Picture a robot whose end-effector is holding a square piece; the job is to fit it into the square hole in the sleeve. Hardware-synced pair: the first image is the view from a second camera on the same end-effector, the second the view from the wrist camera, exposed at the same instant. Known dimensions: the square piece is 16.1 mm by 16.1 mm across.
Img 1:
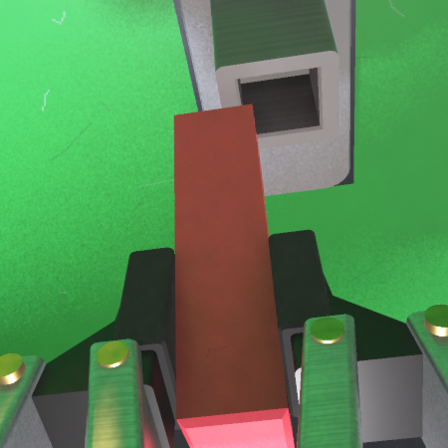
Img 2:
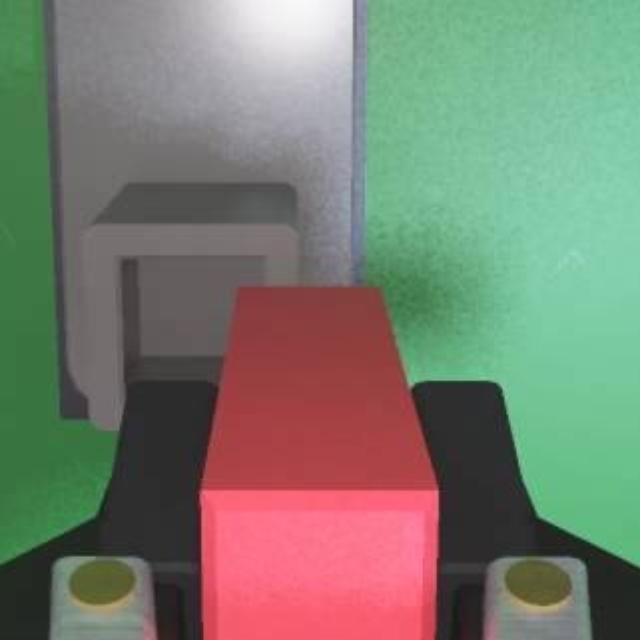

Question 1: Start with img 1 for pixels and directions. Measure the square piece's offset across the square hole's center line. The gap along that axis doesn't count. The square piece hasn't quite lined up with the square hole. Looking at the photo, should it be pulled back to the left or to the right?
It should be pulled back to the right.
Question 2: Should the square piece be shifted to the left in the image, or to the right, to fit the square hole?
It should be shifted to the right.
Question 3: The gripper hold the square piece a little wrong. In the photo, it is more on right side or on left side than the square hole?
Left side
